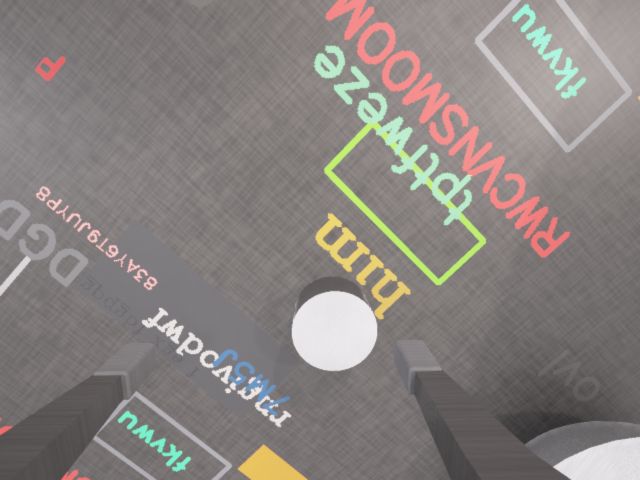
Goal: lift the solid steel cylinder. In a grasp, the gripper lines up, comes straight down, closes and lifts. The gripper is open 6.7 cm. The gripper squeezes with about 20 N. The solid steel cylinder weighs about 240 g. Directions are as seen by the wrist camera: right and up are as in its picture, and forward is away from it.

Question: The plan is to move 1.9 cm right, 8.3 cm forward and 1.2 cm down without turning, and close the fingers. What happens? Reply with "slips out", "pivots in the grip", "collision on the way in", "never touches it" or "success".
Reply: success
